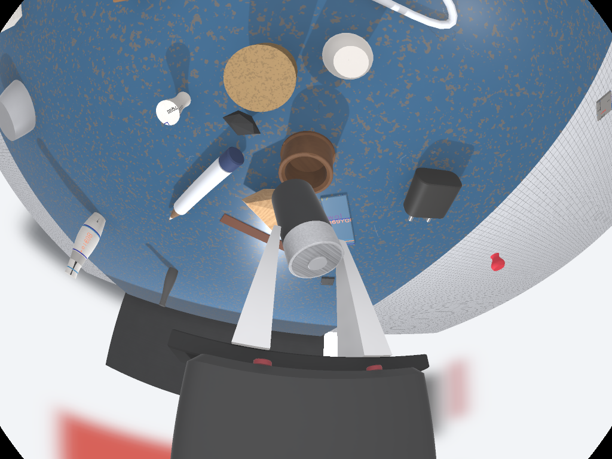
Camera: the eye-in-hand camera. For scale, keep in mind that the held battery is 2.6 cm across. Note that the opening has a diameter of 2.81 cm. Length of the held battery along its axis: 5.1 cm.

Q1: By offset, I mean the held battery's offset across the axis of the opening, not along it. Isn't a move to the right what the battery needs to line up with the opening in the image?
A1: Yes
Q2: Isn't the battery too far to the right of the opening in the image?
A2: No
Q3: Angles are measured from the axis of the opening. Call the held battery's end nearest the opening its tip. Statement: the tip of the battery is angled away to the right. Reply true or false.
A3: false
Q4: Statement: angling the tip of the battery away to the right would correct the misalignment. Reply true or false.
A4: true
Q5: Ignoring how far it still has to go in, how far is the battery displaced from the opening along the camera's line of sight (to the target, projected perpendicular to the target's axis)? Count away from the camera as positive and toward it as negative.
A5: +1.5 mm
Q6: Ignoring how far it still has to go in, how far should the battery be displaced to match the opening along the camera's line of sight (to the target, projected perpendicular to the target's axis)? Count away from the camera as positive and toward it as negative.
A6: -1.5 mm
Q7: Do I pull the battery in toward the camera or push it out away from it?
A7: Pull it in toward the camera, 1.5 mm.
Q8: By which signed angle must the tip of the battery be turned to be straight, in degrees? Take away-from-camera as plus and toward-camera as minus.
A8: -11°
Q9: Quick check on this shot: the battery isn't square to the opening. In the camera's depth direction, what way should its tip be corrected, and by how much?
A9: Toward the camera, 11°
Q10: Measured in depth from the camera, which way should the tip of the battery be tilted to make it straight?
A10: Toward the camera
